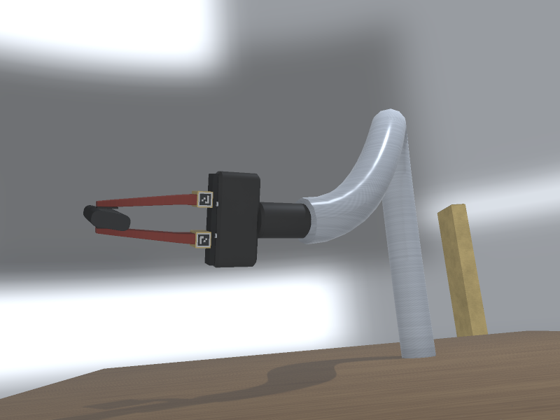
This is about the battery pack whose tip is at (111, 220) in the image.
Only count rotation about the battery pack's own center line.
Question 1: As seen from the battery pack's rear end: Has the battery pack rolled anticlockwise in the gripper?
Yes
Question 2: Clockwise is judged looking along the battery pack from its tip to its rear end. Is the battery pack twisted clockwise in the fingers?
Yes
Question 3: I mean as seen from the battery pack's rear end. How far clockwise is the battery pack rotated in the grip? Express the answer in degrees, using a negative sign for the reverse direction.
-9
